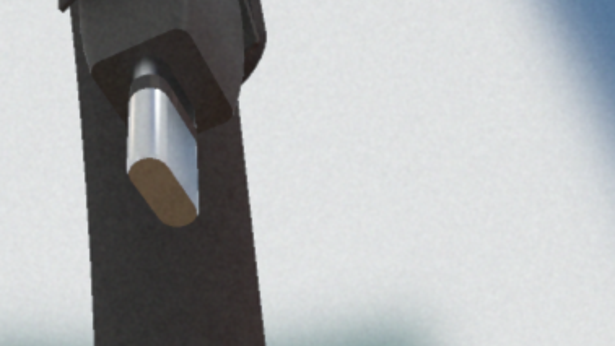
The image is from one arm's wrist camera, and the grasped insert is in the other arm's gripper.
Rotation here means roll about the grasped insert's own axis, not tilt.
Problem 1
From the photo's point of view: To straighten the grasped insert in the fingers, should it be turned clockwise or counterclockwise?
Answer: Counterclockwise
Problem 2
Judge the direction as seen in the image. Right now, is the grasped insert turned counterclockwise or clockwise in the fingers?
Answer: Clockwise
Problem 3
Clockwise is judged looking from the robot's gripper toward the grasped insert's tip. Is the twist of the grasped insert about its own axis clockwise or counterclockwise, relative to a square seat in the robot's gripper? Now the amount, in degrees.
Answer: Counterclockwise, 19°
